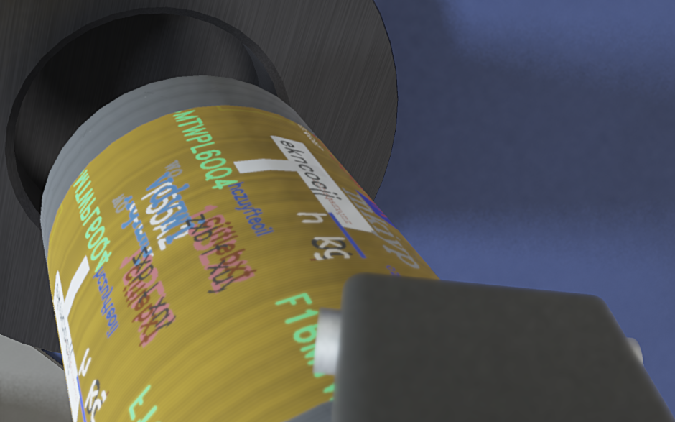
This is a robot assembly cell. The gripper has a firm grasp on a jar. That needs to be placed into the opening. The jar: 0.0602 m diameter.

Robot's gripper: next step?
Shift the jar 1.2 mm toward the viewer. Then slide it straight in.

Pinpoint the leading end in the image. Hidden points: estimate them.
[191, 207]

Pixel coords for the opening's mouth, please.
[158, 147]

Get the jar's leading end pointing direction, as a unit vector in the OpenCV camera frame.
[-0.38, -0.49, 0.79]

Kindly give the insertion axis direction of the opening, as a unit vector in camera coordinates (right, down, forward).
[-0.40, -0.49, 0.77]

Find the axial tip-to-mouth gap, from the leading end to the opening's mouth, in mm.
27.4 mm

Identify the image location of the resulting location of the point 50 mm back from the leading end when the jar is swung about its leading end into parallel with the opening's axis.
[268, 355]

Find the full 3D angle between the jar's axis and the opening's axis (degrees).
2°
